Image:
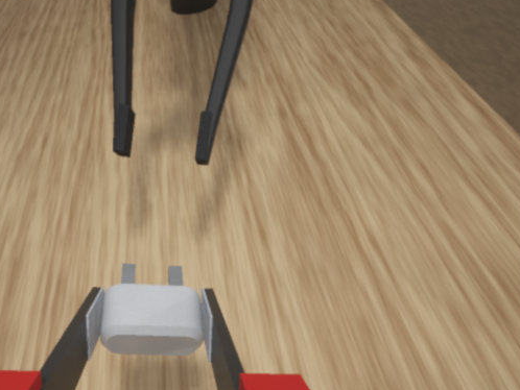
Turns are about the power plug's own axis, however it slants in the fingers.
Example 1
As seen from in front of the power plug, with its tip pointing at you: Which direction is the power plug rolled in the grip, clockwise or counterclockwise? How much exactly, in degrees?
5 degrees counterclockwise
